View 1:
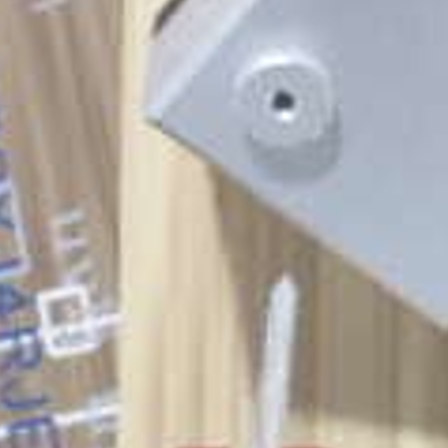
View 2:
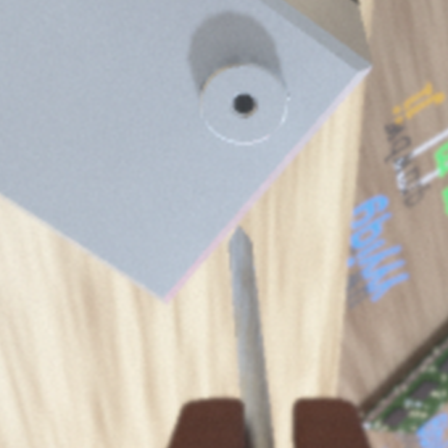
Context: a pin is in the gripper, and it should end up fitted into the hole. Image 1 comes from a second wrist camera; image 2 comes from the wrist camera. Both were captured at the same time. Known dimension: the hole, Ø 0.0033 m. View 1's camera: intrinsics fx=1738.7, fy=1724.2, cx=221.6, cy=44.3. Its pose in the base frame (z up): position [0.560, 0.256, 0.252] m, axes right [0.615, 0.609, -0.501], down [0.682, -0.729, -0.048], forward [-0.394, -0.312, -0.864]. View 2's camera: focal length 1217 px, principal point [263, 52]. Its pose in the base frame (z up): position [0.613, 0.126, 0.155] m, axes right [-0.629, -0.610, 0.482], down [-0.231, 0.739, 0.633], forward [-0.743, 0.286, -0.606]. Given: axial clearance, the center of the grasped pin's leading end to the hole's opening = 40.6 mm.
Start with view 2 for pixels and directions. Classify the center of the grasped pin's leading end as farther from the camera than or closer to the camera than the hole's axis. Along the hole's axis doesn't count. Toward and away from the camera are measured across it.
closer

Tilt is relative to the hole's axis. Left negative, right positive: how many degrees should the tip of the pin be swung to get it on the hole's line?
4°

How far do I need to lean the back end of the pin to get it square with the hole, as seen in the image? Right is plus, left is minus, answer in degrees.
-4°
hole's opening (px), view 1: [283, 104]
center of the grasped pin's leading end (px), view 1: [286, 276]
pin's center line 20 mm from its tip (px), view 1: [275, 376]
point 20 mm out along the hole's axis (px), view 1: [284, 171]
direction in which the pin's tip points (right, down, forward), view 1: [0.09, -0.38, 0.92]
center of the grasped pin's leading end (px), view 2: [238, 226]
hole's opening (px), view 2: [243, 104]
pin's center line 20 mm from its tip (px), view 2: [248, 325]
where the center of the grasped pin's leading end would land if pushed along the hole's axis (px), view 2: [242, 87]
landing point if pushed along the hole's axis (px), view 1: [284, 123]

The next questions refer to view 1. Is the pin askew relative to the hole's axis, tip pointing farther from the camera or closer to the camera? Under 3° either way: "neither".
neither

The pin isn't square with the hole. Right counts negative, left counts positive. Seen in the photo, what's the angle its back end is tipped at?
4°

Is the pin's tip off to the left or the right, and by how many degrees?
The right, 4°
